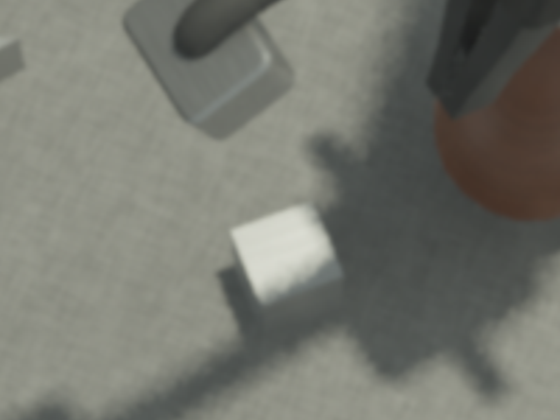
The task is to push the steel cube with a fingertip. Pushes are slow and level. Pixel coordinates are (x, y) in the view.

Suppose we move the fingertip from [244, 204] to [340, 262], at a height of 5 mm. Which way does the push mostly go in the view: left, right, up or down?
right

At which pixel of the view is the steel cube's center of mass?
[287, 269]

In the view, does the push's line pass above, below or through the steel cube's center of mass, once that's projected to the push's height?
Above it

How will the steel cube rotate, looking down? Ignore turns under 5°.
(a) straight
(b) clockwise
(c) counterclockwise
b
